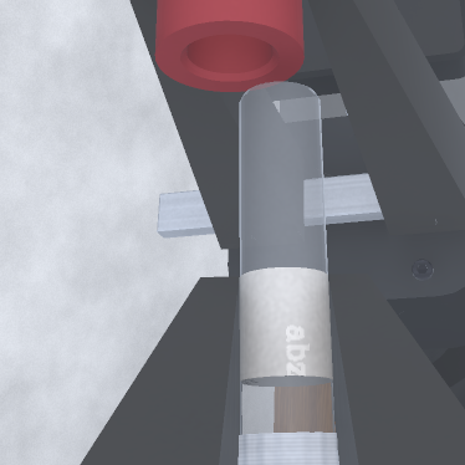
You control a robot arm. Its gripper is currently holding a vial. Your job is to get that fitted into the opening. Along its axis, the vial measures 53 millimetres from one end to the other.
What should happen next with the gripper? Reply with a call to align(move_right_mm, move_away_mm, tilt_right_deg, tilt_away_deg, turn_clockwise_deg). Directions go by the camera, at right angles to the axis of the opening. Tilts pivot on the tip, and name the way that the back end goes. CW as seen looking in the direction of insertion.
align(-6.9, -3.1, 0, -1, 0)
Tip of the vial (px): [279, 97]
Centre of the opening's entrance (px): [229, 59]
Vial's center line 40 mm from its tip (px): [286, 392]
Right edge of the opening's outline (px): [273, 58]
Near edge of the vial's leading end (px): [280, 81]
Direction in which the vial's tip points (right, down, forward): [-0.02, -0.92, 0.40]
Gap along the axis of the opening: 4.5 mm
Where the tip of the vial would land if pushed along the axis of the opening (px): [278, 69]
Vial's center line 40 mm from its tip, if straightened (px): [286, 391]
